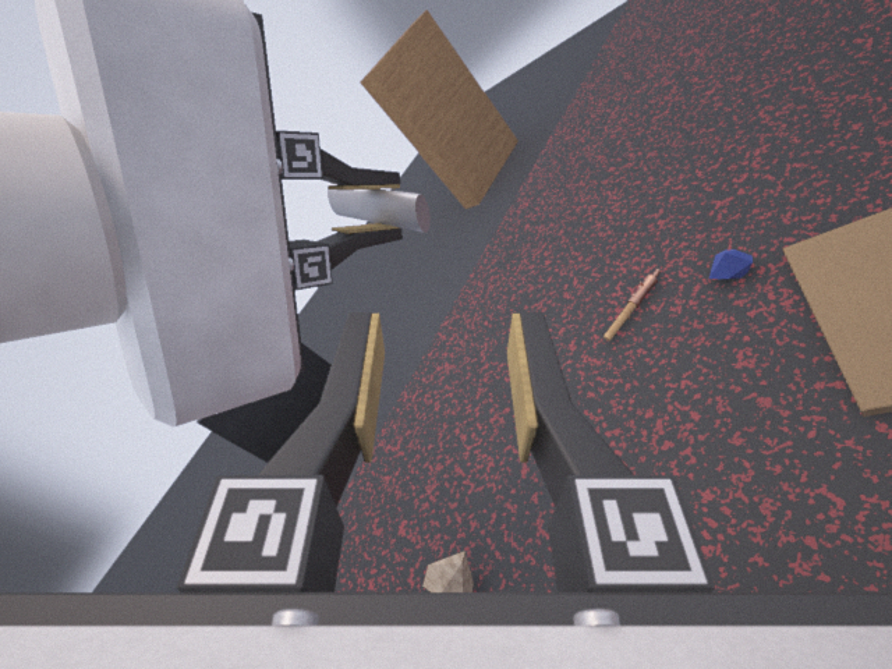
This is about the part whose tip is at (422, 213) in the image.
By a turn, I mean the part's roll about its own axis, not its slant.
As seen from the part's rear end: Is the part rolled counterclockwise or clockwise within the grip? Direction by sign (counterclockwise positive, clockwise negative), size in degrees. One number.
-16
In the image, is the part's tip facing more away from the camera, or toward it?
Toward
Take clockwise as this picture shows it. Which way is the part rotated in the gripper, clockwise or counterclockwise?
Counterclockwise
